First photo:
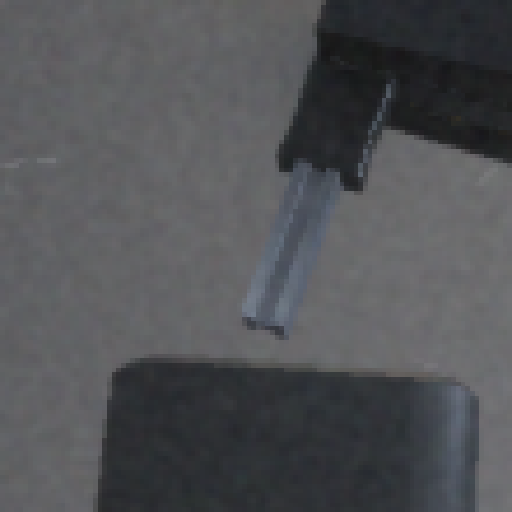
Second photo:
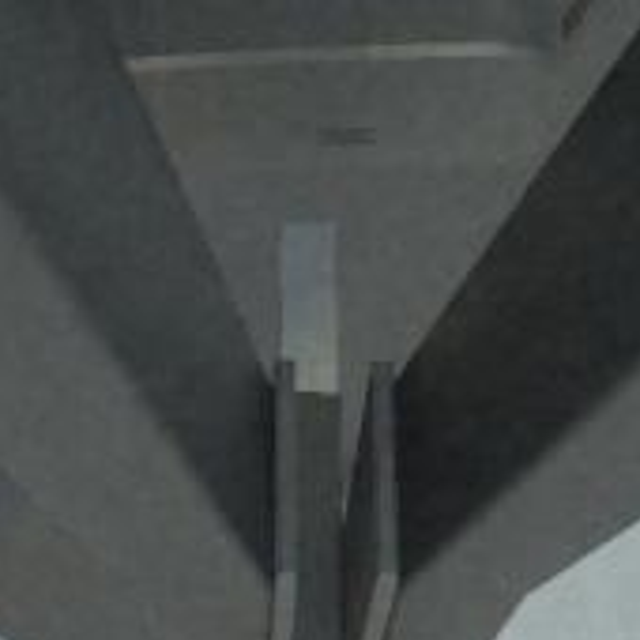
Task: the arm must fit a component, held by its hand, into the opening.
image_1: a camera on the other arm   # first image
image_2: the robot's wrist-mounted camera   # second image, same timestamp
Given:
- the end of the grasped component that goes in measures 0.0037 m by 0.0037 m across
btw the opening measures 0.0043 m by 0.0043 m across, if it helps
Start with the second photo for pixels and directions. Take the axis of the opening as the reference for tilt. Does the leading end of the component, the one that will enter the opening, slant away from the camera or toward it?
away

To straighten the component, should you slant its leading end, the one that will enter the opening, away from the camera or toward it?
toward

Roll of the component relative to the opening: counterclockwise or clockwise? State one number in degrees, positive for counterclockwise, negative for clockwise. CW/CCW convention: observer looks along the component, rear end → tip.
-7

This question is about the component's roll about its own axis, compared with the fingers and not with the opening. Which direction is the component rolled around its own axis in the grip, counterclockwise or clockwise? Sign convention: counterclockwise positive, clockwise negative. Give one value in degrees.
0

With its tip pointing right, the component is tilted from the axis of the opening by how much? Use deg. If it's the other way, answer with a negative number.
0

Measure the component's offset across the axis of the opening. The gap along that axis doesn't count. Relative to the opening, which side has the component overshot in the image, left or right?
Left

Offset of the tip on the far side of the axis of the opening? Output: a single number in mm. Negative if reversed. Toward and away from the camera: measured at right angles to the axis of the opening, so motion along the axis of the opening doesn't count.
-2

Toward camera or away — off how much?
2 mm toward the camera.

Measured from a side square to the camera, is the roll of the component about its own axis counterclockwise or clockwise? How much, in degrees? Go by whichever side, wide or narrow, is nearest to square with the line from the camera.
Can't tell exactly from this view: probably between 7 degrees clockwise and 27 degrees counterclockwise. A closer look or another angle would help.
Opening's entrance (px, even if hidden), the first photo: (231, 409)
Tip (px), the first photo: (264, 327)
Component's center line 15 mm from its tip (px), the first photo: (322, 166)
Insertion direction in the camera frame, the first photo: [-0.05, 0.90, -0.43]
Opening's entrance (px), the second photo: (348, 136)
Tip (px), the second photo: (307, 234)
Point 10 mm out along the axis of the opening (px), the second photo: (352, 266)
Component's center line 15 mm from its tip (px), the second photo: (309, 423)
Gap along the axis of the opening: 8 mm
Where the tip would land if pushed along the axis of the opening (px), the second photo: (304, 131)
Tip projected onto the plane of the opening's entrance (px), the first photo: (256, 421)
